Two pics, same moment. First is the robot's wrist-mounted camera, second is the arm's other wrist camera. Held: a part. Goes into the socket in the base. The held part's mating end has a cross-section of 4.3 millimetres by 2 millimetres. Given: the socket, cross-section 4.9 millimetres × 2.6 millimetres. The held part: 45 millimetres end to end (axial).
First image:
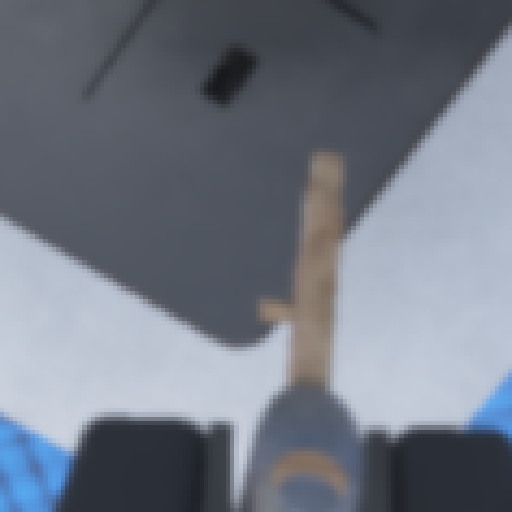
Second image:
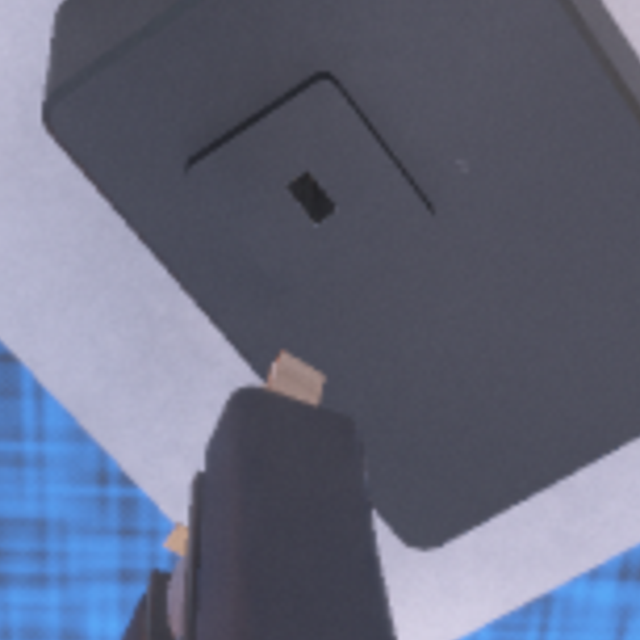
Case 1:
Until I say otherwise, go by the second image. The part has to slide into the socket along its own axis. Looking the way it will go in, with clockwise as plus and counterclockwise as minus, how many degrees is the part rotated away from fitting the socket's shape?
-25°
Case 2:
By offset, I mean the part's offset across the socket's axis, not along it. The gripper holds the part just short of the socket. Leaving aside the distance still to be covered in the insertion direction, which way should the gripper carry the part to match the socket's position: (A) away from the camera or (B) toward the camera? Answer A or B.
B
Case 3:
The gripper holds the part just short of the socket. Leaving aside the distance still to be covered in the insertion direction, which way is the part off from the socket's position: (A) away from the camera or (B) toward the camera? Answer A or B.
A
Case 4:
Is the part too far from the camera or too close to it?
Too far from the camera, by 6.5 mm.
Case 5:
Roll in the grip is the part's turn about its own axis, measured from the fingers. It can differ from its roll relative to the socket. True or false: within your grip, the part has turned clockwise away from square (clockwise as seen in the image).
True
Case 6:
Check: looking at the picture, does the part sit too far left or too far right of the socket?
Too far left
